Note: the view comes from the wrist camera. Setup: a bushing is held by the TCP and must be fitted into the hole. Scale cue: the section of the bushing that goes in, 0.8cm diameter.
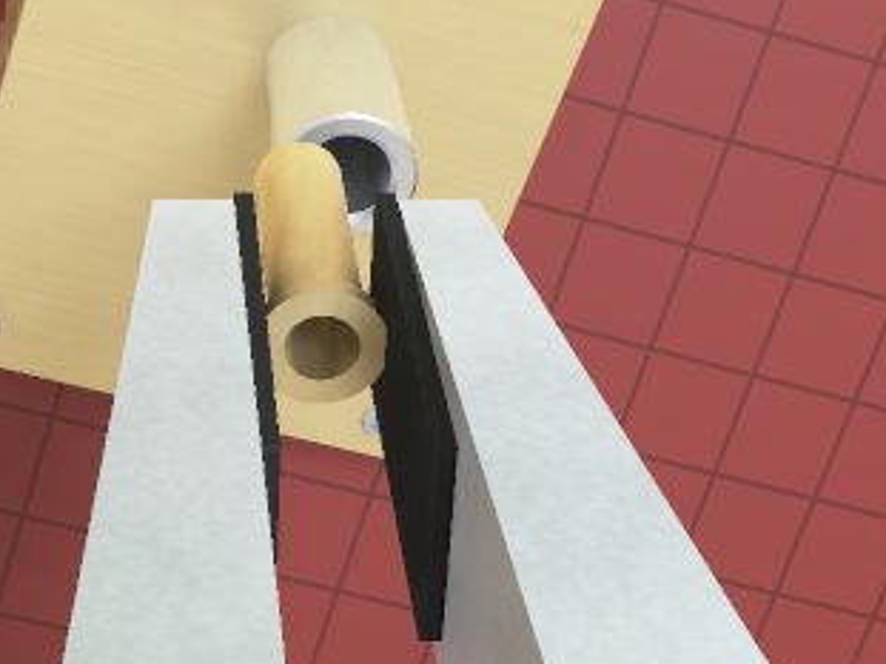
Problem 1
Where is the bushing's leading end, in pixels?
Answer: (298, 180)

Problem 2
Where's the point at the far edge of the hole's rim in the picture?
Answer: (353, 216)

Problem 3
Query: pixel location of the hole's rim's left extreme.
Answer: (303, 186)

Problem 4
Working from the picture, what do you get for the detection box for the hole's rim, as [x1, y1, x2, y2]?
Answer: [302, 138, 392, 217]

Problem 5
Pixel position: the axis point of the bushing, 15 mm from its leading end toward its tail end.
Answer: (309, 262)

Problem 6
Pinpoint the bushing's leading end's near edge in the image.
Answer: (291, 142)

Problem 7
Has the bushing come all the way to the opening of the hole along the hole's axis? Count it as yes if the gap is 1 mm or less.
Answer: no

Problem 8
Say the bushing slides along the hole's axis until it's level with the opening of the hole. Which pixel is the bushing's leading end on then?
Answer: (293, 146)

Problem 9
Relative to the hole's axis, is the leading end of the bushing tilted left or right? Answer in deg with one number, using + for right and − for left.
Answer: 0

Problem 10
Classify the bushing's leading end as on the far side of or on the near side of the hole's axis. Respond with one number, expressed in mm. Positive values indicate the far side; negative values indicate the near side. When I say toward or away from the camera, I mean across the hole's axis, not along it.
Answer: -4

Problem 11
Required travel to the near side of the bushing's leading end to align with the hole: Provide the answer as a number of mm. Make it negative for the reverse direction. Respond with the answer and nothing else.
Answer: -4
